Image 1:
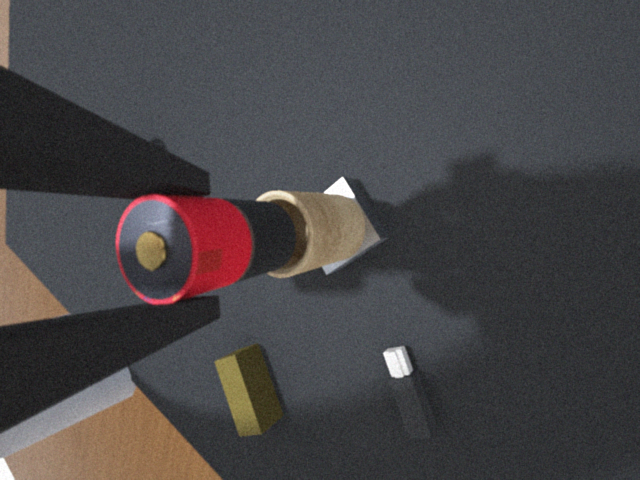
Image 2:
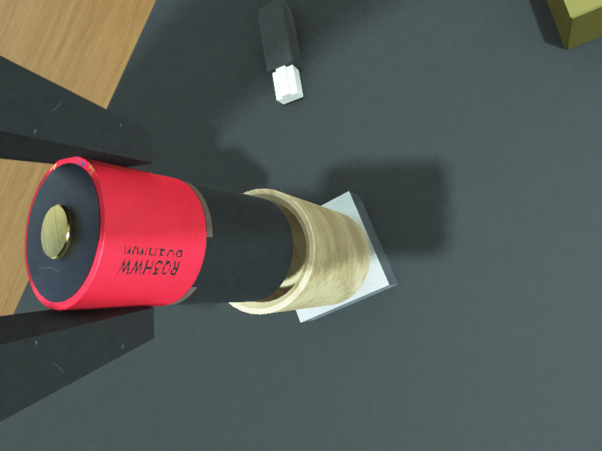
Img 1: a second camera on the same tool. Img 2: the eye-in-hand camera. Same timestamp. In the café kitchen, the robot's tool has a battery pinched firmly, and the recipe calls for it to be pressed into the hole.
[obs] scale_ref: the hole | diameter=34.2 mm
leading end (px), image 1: [264, 236]
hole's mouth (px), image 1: [276, 234]
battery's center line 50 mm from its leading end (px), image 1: [182, 246]
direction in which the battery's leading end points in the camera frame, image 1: [0.39, -0.08, 0.92]
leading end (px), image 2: [252, 249]
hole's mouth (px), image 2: [257, 250]
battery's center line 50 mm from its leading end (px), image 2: [107, 236]
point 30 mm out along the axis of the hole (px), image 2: [199, 244]
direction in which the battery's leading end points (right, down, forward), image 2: [0.58, 0.10, 0.81]
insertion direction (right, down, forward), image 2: [0.44, 0.10, 0.89]
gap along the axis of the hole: 6 mm
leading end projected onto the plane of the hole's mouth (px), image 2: [262, 250]
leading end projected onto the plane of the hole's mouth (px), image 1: [273, 235]

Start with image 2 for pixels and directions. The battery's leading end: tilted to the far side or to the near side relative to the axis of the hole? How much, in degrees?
near side, 9.5°

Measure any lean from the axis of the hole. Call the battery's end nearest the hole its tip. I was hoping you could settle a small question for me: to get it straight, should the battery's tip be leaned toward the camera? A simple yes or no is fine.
No

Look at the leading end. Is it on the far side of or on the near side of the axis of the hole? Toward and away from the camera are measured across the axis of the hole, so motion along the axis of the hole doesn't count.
near side

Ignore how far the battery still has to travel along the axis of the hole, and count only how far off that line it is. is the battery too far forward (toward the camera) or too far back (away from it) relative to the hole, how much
too far forward, 2 mm

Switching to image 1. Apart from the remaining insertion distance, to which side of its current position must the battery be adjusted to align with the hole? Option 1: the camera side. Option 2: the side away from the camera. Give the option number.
1
